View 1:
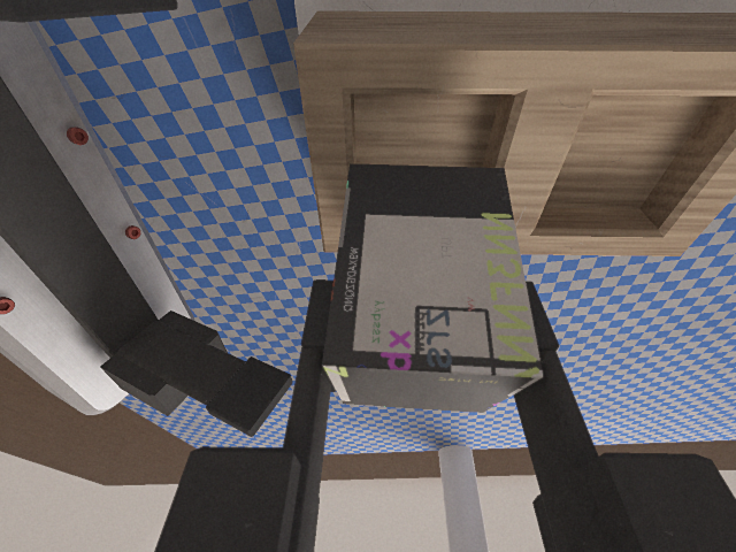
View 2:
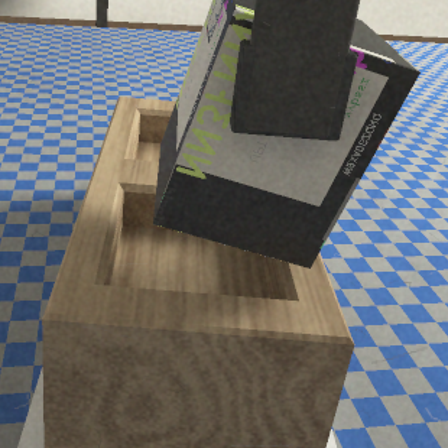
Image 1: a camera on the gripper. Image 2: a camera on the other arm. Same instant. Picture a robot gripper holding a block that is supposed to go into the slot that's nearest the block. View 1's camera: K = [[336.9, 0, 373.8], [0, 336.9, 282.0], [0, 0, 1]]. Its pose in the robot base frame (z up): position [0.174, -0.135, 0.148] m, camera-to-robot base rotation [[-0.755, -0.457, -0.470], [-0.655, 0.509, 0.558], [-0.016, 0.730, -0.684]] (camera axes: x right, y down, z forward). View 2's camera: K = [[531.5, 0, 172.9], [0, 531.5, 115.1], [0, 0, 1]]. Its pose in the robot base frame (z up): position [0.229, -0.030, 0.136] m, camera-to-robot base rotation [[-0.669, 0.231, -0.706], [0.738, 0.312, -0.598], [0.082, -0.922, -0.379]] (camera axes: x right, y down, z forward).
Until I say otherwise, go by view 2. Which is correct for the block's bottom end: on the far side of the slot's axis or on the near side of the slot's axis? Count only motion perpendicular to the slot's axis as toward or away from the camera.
Near side

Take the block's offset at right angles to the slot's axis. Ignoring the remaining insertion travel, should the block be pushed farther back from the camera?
Yes.

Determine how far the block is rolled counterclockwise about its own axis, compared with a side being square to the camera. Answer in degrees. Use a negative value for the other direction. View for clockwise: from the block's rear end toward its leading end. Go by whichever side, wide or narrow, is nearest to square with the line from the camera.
17

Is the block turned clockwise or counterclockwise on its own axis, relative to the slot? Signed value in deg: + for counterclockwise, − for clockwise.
0

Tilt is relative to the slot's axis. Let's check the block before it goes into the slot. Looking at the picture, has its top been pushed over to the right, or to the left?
Right

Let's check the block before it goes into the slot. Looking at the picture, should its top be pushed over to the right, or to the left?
Left

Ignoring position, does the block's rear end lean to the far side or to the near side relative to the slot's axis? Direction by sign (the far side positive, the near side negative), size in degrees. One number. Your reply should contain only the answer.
-1
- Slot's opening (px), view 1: (424, 173)
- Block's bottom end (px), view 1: (418, 216)
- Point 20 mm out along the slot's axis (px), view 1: (430, 211)
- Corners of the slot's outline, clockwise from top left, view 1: (349, 96), (517, 97), (479, 231), (356, 229)
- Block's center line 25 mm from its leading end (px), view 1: (419, 288)
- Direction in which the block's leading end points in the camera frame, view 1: [0.06, -0.87, 0.49]
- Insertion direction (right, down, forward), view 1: [0.02, -0.73, 0.68]
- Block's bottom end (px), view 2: (227, 200)
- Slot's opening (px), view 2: (195, 232)
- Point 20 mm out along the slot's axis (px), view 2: (202, 169)
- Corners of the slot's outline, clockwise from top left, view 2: (124, 186), (264, 197), (289, 294), (103, 279)
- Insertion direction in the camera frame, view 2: [-0.08, 0.92, 0.38]
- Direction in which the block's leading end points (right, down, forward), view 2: [-0.31, 0.86, 0.41]
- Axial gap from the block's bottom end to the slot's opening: 0.012 m
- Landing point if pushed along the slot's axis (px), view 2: (221, 239)
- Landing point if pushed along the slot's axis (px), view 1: (415, 193)
